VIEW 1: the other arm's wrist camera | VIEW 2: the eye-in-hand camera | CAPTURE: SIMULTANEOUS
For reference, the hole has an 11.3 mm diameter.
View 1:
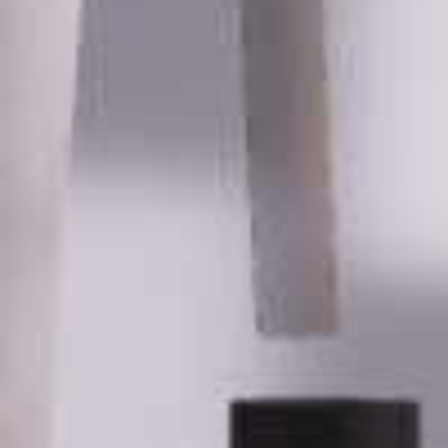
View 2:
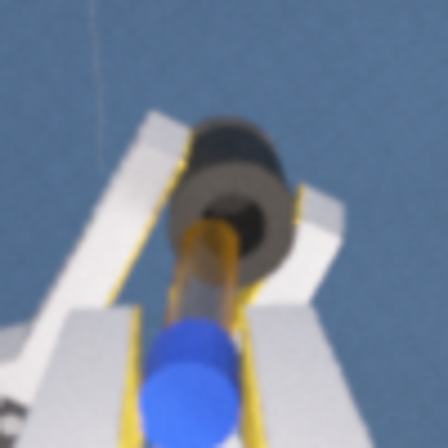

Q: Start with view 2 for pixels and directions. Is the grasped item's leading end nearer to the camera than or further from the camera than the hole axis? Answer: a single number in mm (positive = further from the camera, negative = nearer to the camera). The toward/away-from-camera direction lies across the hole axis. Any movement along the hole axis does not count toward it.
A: 1
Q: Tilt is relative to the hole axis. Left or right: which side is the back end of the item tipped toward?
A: Left
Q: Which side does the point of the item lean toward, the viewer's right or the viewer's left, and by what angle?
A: The viewer's right, 3°
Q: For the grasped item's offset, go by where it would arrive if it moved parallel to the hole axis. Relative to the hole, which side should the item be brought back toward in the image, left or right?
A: Right
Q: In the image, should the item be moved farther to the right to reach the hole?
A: Yes
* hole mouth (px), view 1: (325, 399)
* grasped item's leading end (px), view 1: (297, 337)
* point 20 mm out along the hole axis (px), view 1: (326, 222)
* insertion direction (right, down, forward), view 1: [-0.01, 1.00, 0.01]
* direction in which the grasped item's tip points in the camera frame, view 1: [0.04, 1.00, 0.03]
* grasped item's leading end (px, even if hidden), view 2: (209, 245)
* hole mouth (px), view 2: (233, 226)
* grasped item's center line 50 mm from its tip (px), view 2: (195, 357)
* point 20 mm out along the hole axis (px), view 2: (238, 262)
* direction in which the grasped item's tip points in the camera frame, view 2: [0.02, -0.24, 0.97]
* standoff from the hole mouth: 7 mm
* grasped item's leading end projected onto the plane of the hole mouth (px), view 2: (208, 233)
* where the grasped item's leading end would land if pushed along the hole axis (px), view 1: (296, 399)
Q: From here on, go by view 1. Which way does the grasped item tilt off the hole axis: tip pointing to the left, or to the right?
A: right
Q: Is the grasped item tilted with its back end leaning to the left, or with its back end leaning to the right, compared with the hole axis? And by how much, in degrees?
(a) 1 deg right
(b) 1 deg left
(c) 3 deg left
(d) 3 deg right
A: c
